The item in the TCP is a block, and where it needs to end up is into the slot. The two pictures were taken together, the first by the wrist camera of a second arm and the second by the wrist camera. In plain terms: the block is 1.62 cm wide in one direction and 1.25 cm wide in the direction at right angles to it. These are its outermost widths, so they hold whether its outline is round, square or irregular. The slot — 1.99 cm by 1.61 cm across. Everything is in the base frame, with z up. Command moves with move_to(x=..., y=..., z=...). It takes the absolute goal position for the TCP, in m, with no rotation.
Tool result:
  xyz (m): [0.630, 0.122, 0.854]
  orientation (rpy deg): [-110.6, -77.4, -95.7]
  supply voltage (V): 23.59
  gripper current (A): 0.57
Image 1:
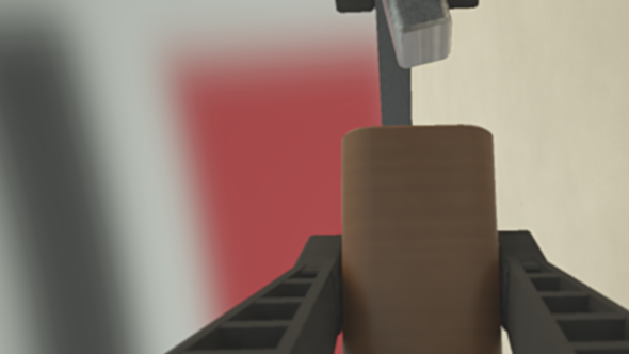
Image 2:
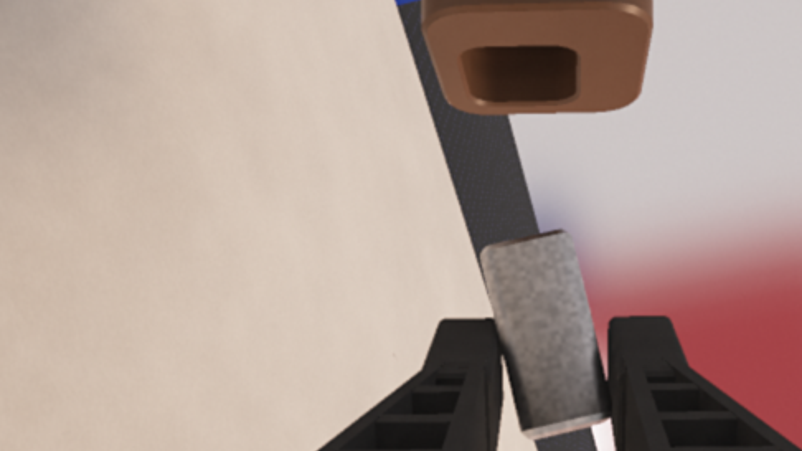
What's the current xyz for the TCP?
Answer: [0.630, 0.122, 0.854]
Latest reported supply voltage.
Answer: 23.59 V
